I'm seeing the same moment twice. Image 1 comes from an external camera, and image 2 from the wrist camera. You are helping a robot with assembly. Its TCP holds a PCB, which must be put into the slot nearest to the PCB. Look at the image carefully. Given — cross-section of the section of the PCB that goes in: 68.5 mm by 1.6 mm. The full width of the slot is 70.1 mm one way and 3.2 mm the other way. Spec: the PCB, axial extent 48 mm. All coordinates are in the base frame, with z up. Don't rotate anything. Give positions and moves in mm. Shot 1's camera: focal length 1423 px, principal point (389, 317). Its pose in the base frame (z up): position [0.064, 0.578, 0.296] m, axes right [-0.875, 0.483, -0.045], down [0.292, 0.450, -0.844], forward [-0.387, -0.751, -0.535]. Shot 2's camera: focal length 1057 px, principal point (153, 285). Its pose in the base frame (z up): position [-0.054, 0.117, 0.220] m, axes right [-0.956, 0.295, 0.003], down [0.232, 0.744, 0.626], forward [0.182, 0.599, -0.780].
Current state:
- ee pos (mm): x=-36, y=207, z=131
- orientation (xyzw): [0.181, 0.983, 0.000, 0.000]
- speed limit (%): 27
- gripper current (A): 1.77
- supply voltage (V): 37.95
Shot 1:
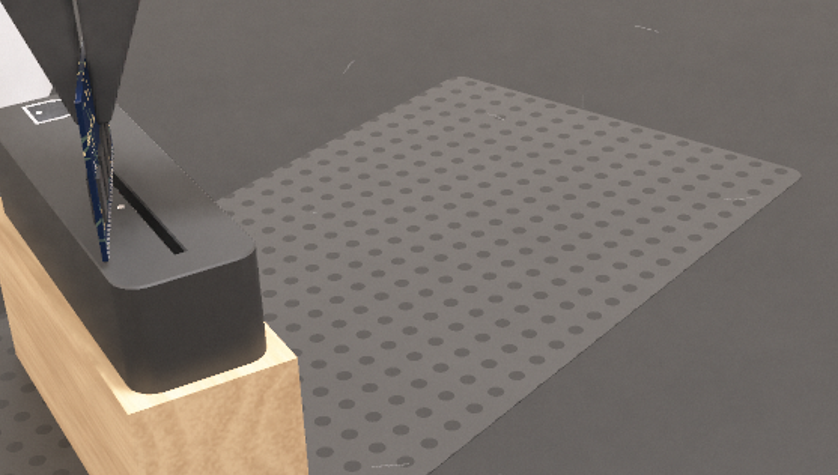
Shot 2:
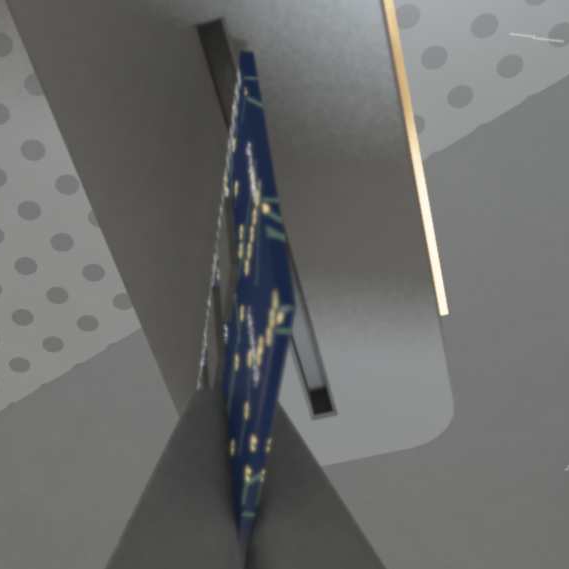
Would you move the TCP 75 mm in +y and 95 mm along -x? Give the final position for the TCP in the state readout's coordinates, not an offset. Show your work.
Now at x=-36, y=207, z=131
Move by x=-95, y=75, z=0
x: -36 - 95 = -131
y: 207 + 75 = 282
z: 131 + 0 = 131
=> x=-131, y=282, z=131
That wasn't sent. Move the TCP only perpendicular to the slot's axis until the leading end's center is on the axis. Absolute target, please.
x=-45, y=207, z=131
